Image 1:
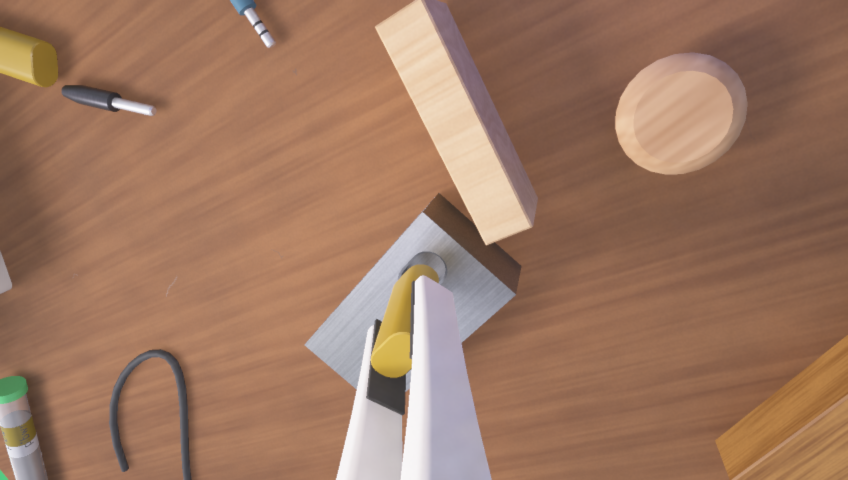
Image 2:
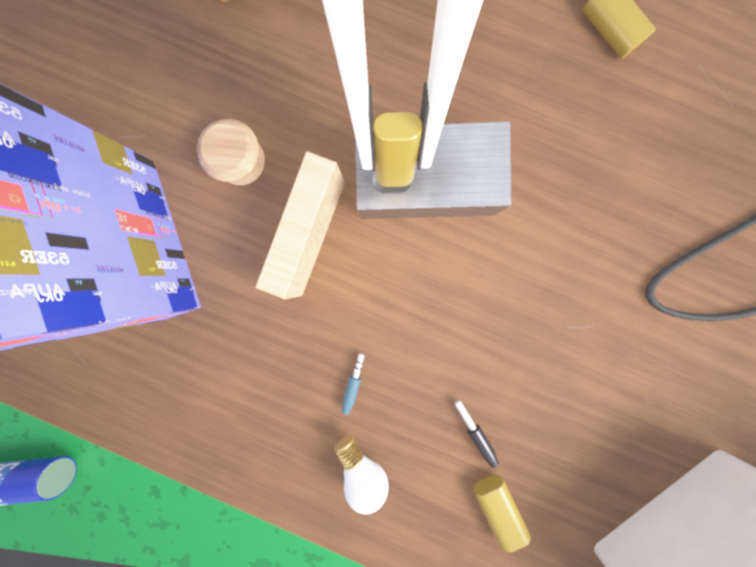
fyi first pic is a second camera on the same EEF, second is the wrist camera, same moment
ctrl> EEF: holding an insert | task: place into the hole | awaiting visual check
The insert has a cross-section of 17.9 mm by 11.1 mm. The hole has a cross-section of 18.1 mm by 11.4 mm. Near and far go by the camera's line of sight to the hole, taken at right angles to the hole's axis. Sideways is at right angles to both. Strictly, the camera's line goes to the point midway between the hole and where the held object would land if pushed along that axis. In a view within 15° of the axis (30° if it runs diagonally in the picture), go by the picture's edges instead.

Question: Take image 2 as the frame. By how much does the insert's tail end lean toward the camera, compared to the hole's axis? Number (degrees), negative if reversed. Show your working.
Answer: Tip at (394, 176)
30 mm back along its center line: (397, 133)
If it were straight, that would be at (396, 147)
The difference has a component of 14.4 px away from the camera
At about 2.71 px/mm, that's 14.4 / 2.71 = 5.3 mm
Its tail end leans asin(5.3 / 30) = 10° that way, so its tip points toward the camera
=> -10
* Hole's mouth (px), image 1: (422, 275)
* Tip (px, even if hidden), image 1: (415, 284)
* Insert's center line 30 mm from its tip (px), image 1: (400, 345)
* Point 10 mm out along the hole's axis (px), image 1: (413, 289)
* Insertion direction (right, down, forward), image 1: [0.26, -0.36, 0.90]
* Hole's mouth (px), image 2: (392, 179)
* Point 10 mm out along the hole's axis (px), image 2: (392, 172)
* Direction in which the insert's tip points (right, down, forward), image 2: [0.02, 0.16, 0.99]
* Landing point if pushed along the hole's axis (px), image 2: (394, 179)
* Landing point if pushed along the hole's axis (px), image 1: (420, 277)
